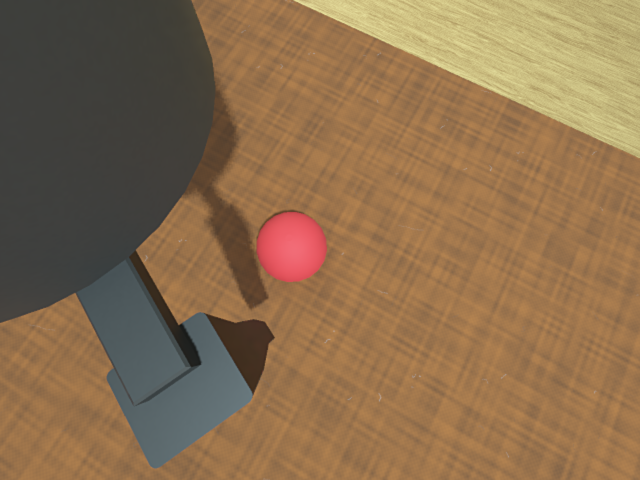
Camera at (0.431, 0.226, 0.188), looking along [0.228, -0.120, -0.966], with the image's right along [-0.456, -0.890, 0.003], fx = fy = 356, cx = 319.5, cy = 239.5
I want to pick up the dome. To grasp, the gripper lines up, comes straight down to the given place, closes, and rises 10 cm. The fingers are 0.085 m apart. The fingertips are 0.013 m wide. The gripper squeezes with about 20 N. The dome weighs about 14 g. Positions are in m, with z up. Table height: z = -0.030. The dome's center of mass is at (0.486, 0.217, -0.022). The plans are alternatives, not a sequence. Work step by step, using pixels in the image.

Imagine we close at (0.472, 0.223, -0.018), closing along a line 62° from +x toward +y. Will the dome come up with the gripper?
Open fingertips: (219, 265) and (364, 268)
Their height above the table: 0.012 m
Way in: clear.
The fingers overlap it by 0.008 m from their tips.
They meet a corner or a slope.
That's too steep for friction to hold.
Answer: No

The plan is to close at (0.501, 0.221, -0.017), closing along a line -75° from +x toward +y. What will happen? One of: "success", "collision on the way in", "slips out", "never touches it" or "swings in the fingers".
Open fingertips: (218, 270) and (325, 179)
Their height above the table: 0.013 m
Way in: clear.
The fingers overlap it by 0.007 m from their tips.
They meet a corner or a slope.
That's too steep for friction to hold.
Answer: slips out
